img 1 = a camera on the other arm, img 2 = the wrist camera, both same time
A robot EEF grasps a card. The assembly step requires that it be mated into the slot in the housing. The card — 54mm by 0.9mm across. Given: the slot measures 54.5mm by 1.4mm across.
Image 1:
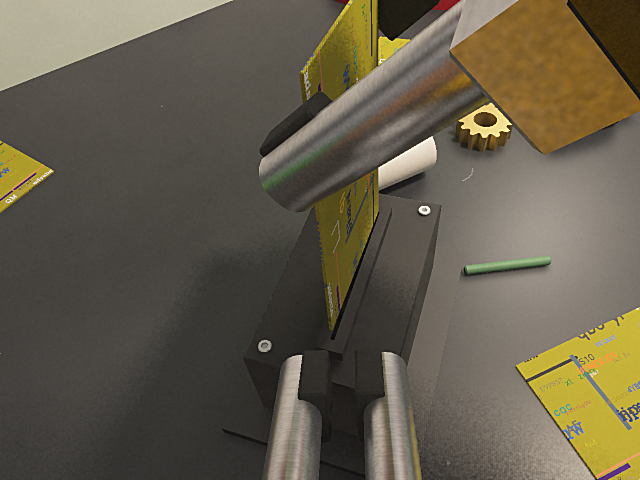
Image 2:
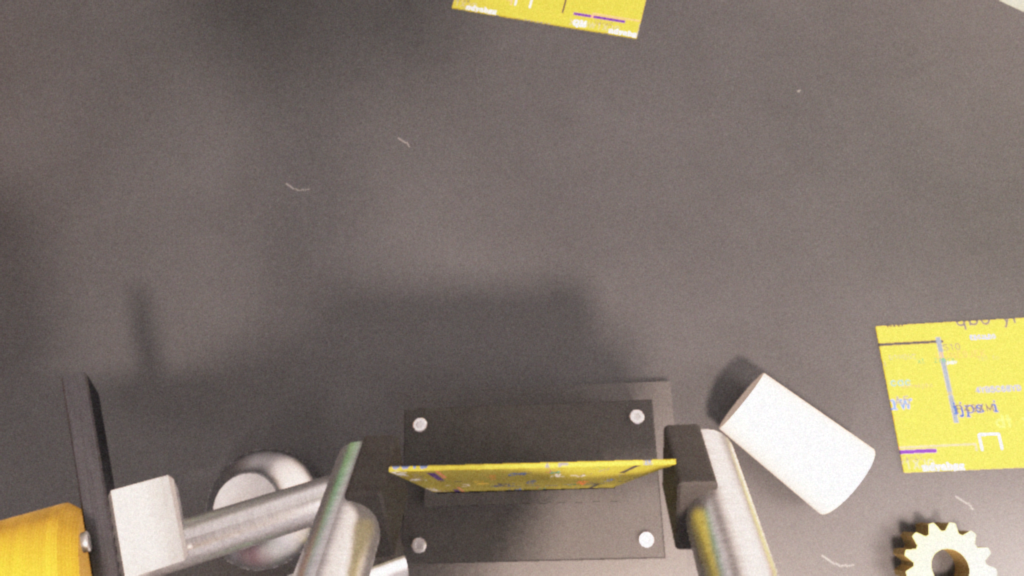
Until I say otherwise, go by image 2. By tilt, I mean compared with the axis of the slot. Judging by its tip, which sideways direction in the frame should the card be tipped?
Right
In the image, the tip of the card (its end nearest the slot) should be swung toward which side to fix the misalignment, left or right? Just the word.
right
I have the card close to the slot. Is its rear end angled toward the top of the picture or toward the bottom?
Top
